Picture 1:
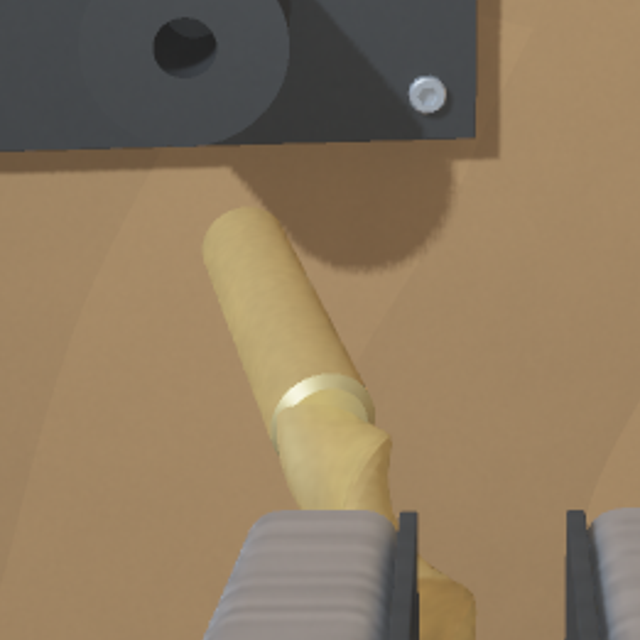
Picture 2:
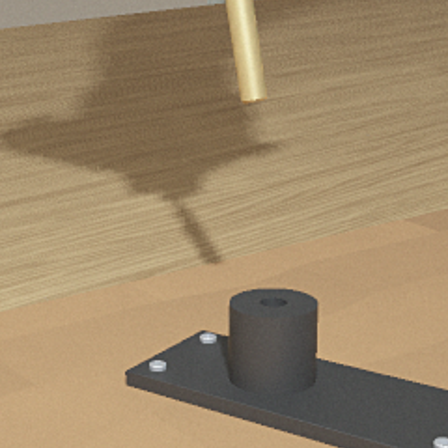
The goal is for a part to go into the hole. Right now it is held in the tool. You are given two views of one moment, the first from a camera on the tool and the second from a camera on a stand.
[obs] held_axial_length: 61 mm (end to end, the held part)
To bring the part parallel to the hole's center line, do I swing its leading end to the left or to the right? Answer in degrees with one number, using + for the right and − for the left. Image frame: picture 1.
11
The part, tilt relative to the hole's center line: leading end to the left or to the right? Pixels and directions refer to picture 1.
left
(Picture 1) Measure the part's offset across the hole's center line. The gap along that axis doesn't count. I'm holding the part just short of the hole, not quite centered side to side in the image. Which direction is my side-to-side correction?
Leftward.
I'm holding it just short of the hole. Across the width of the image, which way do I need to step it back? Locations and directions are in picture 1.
To the left.
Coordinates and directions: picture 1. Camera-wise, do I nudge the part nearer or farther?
nearer
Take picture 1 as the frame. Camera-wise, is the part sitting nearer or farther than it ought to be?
farther
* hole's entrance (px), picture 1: x=184, y=48
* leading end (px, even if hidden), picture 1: x=243, y=243
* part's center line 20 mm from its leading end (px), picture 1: x=299, y=369
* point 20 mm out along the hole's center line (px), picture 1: x=169, y=111
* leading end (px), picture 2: x=254, y=101
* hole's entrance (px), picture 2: x=273, y=302
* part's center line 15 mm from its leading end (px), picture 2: x=244, y=32
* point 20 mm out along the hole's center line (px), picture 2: x=275, y=217
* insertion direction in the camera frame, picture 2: [0.03, 0.95, 0.32]
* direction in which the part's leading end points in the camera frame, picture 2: [0.18, 0.96, 0.20]
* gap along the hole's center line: 44.9 mm
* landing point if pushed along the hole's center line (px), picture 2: x=252, y=294
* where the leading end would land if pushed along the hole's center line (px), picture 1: x=256, y=66
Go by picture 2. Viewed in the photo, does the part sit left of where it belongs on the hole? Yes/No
Yes
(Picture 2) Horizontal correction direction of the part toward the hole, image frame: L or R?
R
